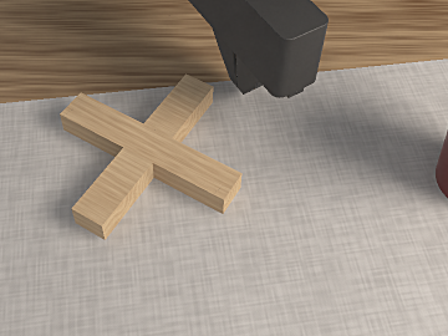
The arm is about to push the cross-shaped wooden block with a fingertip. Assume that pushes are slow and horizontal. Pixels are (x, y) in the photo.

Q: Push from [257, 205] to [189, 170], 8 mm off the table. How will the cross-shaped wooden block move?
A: It slides along with almost no turn.

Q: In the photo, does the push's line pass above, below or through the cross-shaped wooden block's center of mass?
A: Through it

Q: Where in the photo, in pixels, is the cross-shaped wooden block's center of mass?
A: [148, 150]
